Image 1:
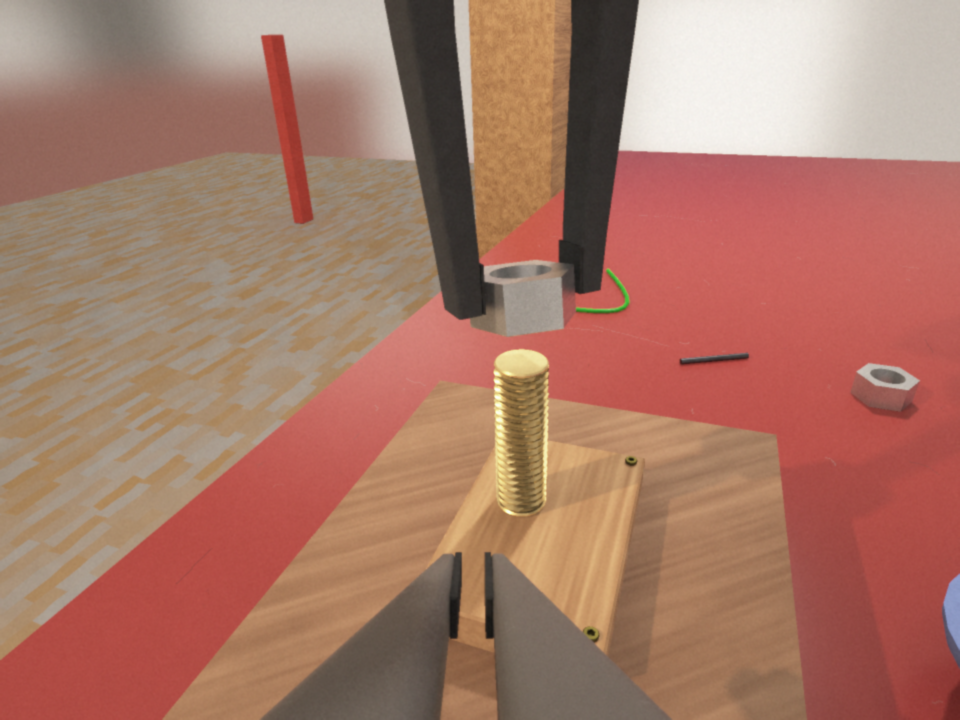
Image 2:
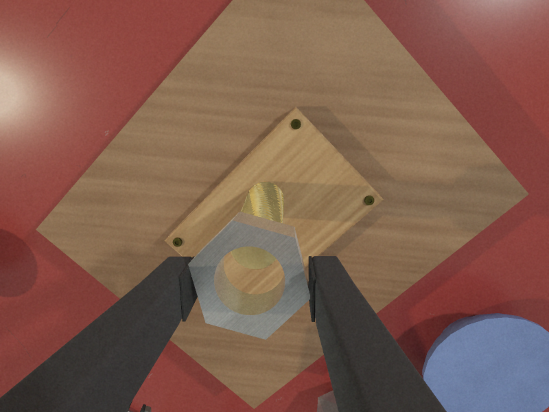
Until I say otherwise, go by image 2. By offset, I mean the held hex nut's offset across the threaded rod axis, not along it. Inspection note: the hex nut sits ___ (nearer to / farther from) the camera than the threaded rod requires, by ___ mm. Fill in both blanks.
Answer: Nearer to, 1 mm

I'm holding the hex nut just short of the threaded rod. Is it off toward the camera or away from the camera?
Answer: It's off toward the camera.

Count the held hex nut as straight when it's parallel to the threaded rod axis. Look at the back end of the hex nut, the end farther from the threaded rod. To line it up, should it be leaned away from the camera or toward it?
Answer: Away

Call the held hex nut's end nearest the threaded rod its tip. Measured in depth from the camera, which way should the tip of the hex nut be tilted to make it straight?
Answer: Toward the camera

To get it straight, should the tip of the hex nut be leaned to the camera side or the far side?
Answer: Lean it 9° to the camera side.

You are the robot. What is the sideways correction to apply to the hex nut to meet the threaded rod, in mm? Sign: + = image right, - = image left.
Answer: -1 mm
